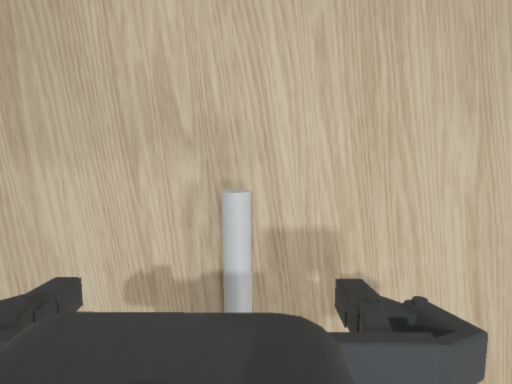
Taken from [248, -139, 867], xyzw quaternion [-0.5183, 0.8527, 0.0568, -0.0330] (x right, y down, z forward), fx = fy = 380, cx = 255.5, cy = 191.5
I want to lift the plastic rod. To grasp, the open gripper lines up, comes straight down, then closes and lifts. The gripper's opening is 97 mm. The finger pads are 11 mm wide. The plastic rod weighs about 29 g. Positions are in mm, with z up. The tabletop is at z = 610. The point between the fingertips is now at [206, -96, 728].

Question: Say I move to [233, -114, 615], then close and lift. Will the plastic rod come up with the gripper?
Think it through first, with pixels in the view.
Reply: Open fingertips: [162, 178] and [307, 178]
Their height above the table: 5 mm
Way in: clear.
Between the pads: nothing. They close 2 mm to the side of it.
Answer: No.

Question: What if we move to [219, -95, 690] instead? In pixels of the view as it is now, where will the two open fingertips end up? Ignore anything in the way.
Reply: [103, 237] and [306, 238]

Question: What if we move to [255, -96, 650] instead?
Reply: [100, 165] and [269, 165]
